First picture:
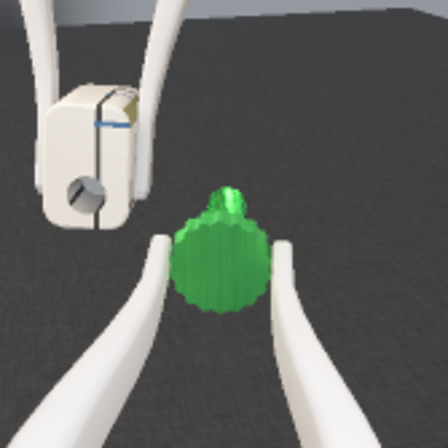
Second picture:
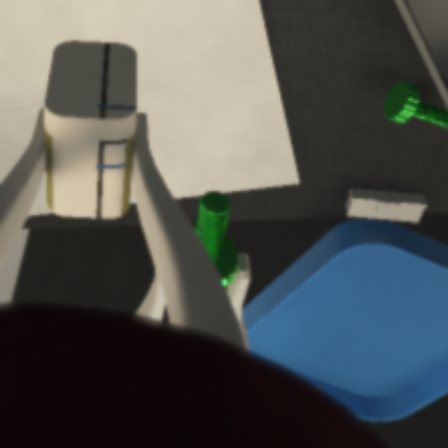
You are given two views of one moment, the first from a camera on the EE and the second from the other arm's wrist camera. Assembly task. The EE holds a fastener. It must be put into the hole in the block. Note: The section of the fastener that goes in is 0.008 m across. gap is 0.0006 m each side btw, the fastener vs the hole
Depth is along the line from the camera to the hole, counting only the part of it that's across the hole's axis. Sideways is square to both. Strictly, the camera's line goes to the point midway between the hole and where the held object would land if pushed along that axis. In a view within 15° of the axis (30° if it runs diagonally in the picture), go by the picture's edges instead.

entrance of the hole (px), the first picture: (86, 195)
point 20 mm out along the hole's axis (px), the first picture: (68, 220)
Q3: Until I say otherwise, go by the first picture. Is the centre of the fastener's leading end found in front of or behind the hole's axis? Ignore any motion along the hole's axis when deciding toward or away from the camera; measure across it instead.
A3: in front
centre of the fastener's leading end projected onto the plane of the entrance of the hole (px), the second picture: (220, 171)
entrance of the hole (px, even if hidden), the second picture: (92, 157)
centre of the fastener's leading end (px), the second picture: (215, 201)
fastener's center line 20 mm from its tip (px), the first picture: (222, 244)
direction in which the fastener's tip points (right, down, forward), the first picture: [0.04, -0.39, 0.92]
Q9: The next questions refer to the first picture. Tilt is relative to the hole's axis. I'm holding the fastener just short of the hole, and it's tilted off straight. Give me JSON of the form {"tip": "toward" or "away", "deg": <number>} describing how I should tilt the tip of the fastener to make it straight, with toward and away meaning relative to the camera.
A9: {"tip": "away", "deg": 7}
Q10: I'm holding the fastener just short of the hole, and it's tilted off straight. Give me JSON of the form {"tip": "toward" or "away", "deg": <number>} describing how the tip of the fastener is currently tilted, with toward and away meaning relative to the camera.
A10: {"tip": "toward", "deg": 7}
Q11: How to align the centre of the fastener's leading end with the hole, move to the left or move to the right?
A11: left
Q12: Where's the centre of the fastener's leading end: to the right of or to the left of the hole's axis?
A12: right
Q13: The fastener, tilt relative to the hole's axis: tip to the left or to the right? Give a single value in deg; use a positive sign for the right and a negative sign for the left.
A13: -3
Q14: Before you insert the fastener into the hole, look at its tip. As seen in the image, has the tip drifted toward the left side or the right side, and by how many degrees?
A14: The left side, 3 degrees
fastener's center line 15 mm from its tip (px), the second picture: (208, 234)
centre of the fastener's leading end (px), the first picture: (226, 203)
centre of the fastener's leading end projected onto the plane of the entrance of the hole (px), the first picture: (228, 191)
